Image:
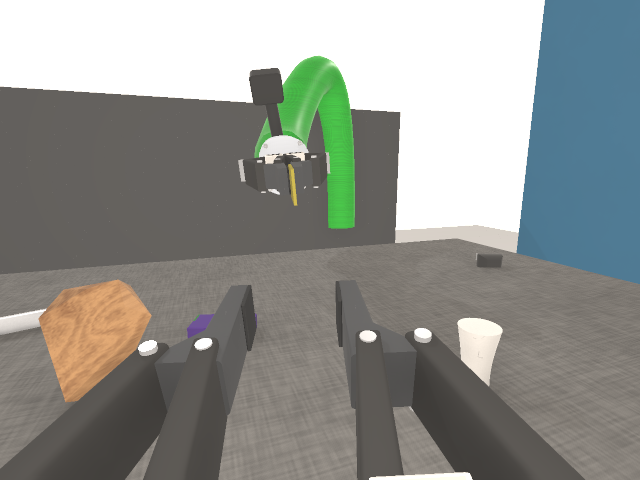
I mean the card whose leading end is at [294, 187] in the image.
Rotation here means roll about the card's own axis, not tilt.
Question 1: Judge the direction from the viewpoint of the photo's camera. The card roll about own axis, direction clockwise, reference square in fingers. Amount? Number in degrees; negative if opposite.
0
